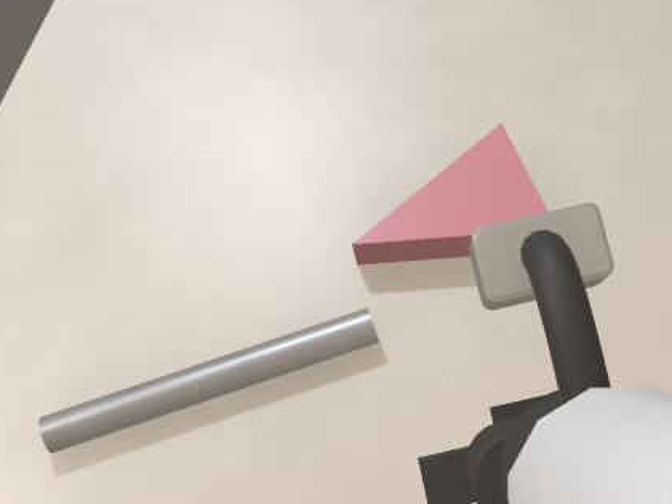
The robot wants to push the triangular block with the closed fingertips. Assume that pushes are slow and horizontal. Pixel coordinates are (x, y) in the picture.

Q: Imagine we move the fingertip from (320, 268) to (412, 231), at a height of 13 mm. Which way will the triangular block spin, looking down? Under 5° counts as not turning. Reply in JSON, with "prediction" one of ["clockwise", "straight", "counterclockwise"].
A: {"prediction": "straight"}
